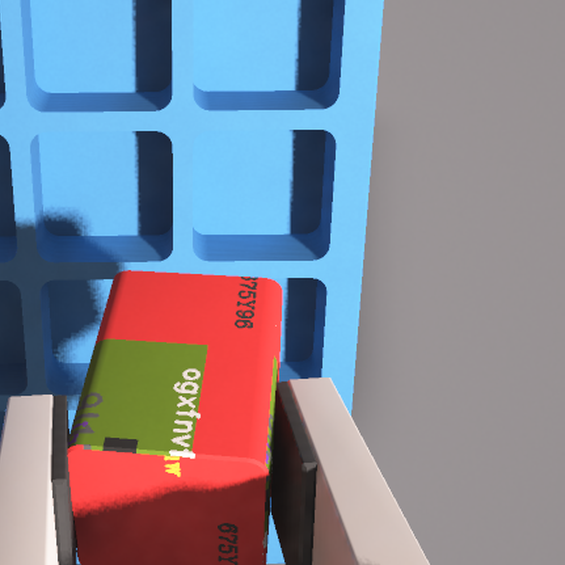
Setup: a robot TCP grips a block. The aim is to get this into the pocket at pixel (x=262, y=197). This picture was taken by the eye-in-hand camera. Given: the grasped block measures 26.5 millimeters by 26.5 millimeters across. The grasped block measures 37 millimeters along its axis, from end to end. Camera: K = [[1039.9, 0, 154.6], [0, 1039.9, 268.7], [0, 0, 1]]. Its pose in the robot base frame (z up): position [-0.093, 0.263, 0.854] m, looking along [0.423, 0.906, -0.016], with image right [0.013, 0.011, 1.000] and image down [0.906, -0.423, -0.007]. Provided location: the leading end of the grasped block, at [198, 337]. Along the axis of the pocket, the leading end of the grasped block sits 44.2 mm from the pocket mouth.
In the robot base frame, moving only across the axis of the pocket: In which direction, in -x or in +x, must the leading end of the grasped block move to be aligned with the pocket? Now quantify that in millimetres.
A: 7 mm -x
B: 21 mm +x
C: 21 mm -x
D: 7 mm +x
A
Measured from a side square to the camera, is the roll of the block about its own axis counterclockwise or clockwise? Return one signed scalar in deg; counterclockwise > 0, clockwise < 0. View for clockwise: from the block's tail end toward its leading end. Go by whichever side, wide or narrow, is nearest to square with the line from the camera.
8.0
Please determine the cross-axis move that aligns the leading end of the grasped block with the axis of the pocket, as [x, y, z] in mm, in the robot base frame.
[-7.0, 0.0, 13.9]
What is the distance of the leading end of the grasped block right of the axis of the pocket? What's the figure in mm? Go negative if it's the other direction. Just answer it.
-15
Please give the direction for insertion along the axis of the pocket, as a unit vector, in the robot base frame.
[0.00, 1.00, 0.00]
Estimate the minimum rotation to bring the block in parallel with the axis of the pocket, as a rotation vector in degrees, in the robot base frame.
[-8, 0, -13]
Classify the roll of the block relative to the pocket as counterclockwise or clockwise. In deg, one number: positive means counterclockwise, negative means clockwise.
0.7
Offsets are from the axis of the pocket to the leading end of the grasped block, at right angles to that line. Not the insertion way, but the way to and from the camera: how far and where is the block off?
5 mm too far from the camera
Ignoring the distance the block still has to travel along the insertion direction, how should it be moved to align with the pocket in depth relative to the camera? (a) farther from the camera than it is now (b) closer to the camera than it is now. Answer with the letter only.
b
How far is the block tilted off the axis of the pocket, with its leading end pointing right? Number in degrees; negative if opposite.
9.5
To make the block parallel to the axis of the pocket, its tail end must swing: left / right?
right
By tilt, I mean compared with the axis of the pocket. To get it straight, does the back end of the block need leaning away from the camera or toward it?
Toward the camera
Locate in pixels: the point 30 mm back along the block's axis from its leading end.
[174, 479]
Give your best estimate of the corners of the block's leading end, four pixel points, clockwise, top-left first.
[112, 267], [283, 277], [278, 401], [122, 390]
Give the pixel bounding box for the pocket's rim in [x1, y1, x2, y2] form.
[192, 129, 337, 261]
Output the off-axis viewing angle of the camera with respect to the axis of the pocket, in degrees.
21.7°
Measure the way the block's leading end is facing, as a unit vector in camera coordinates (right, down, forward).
[0.14, -0.61, 0.78]
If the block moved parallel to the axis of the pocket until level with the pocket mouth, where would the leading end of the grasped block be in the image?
[192, 230]
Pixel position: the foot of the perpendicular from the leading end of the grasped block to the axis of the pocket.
[285, 297]
